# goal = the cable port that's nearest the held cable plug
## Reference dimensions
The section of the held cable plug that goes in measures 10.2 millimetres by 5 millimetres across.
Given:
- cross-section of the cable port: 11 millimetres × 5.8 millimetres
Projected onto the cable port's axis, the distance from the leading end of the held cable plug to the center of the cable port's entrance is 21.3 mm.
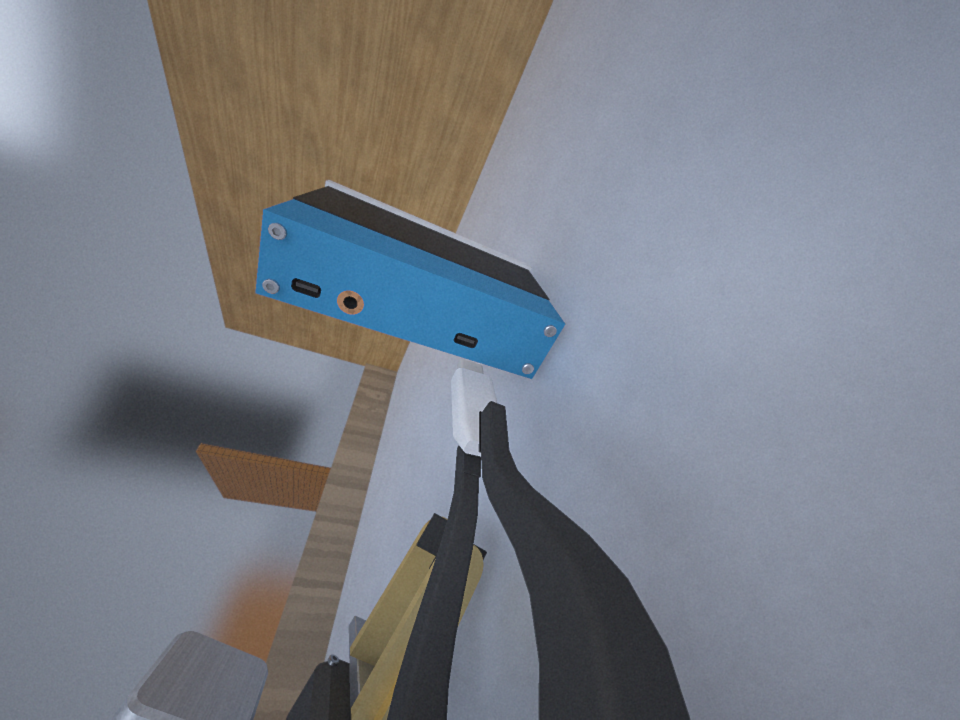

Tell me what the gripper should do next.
It's lined up and straight, so guide it straight in.

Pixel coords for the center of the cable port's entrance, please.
[465, 340]

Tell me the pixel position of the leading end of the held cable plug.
[469, 366]

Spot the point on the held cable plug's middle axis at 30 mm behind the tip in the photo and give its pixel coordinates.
[476, 417]

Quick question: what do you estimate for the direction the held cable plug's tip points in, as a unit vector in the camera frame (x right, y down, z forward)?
[-0.10, -0.53, 0.84]

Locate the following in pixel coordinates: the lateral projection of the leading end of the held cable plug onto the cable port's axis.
[469, 366]

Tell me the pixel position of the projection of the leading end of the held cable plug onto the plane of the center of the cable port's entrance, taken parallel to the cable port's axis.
[466, 340]
